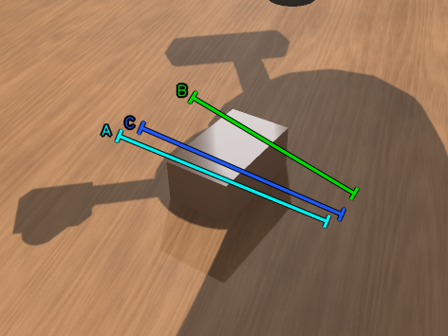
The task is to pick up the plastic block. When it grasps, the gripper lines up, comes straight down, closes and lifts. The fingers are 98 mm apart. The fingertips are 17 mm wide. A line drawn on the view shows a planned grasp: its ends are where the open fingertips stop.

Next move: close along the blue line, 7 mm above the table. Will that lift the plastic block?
Yes
